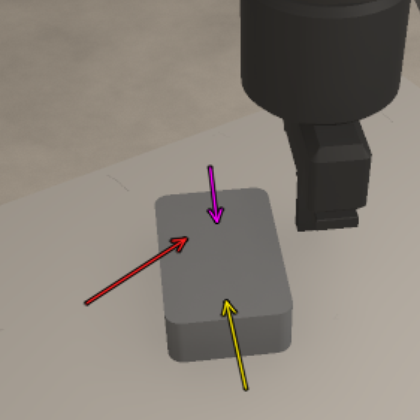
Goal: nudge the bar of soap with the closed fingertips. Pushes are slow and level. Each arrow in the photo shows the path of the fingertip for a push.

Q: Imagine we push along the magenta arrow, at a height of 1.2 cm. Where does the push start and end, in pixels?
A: From (210, 167) to (216, 221)

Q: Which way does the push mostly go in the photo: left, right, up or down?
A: down

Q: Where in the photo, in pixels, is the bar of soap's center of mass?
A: (220, 270)

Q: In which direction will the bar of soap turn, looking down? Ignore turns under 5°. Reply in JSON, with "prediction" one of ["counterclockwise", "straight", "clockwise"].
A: {"prediction": "straight"}
